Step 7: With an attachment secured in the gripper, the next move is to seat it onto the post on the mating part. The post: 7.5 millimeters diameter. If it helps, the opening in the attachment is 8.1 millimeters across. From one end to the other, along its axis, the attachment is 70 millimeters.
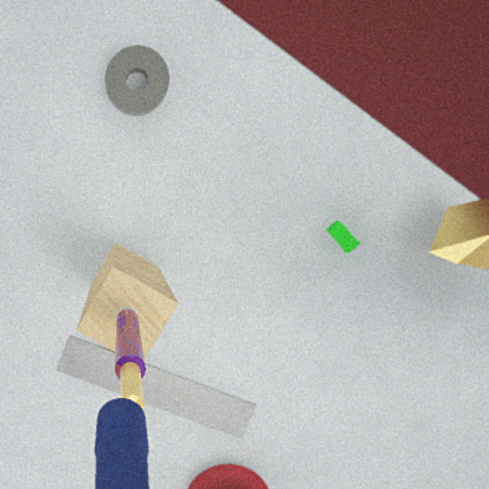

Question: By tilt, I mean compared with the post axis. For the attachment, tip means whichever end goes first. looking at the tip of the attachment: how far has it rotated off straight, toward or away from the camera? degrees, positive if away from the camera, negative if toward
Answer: -4°
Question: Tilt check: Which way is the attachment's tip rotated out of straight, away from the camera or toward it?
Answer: The tip is rotated 4° toward the camera.
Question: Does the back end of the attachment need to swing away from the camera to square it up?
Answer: No
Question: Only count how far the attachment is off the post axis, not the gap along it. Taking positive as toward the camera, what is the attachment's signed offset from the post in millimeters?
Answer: +2 mm
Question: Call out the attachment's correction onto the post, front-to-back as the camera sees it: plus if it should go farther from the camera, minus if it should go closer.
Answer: +2 mm
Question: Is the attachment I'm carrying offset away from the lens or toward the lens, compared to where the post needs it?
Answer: It's offset toward the lens.
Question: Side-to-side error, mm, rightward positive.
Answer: -3 mm
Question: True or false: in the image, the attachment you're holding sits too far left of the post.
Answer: True
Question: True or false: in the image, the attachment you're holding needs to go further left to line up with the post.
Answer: False
